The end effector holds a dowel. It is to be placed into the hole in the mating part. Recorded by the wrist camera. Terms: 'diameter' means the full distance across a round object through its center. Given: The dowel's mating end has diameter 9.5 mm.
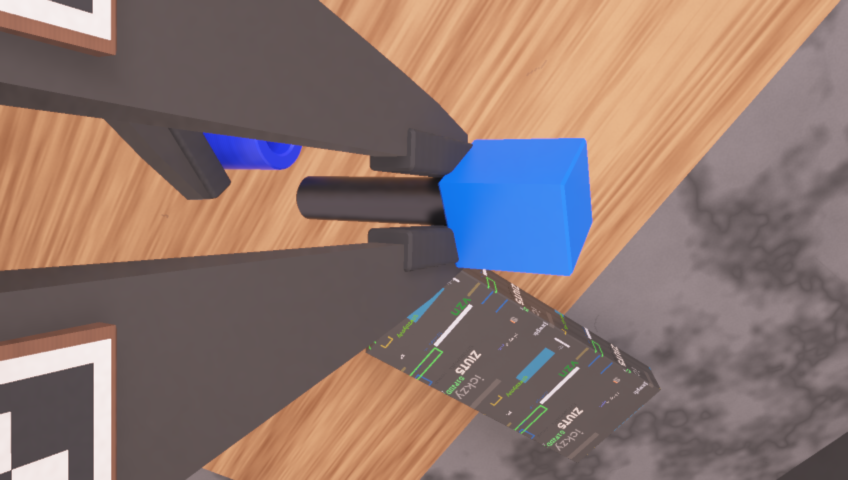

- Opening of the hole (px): [280, 131]
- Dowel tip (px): [307, 197]
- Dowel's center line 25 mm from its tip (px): [407, 200]
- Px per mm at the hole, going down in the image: 4.5
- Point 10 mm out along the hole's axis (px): [317, 130]
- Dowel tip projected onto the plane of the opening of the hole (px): [278, 196]
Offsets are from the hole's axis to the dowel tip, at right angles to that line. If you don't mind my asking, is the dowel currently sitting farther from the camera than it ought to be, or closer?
closer
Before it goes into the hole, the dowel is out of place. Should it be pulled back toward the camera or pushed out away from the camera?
Pushed out
